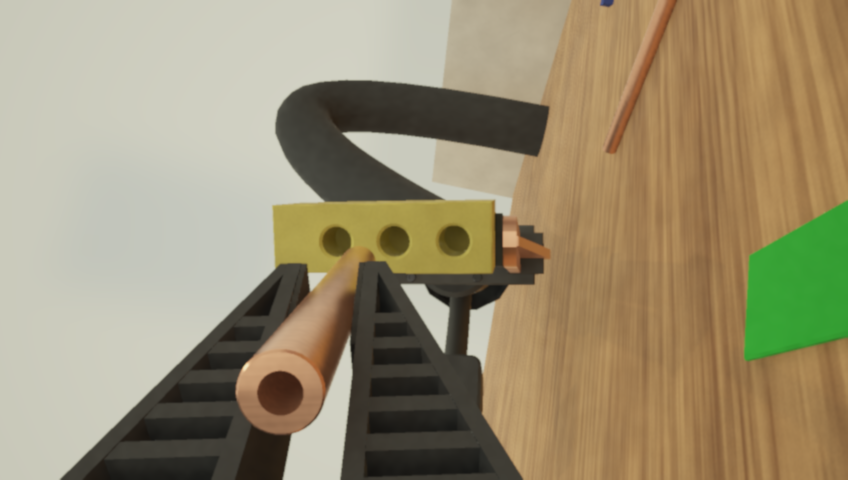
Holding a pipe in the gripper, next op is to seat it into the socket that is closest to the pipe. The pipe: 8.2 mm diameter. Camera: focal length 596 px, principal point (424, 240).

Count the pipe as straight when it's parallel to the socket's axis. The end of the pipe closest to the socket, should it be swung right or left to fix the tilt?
It should be swung right.

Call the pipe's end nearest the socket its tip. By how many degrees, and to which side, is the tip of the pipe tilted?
11° to the left

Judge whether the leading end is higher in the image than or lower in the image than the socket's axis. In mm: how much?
lower, 2.9 mm

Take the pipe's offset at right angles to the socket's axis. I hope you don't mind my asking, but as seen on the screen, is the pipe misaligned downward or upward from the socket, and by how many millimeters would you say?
Downward, 2.9 mm

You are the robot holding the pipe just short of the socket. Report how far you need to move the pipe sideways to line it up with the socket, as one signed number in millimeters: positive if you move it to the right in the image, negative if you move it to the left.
+3.4 mm
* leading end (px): (358, 263)
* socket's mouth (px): (394, 241)
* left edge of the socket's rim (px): (378, 241)
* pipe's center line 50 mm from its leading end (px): (332, 306)
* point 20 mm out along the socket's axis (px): (376, 249)
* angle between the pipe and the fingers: 24 degrees

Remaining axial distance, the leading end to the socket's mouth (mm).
Can't tell exactly when looking along the axis: roughly 15 to 32 mm. A look from the side would help.
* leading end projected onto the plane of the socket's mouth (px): (381, 251)
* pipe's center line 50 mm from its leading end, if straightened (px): (273, 304)
